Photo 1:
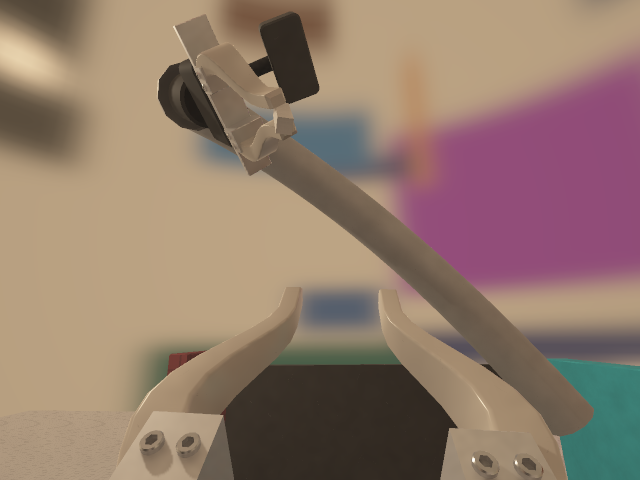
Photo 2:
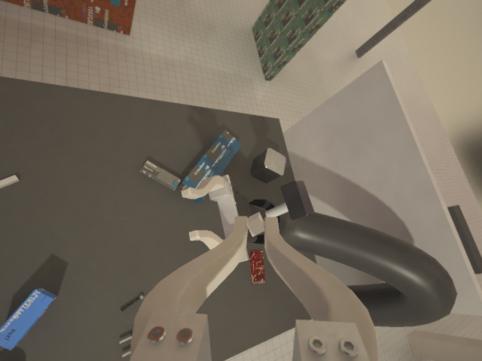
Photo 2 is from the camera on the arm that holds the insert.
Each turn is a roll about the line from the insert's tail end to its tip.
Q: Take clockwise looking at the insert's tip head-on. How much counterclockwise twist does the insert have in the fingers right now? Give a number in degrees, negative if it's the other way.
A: -28.1
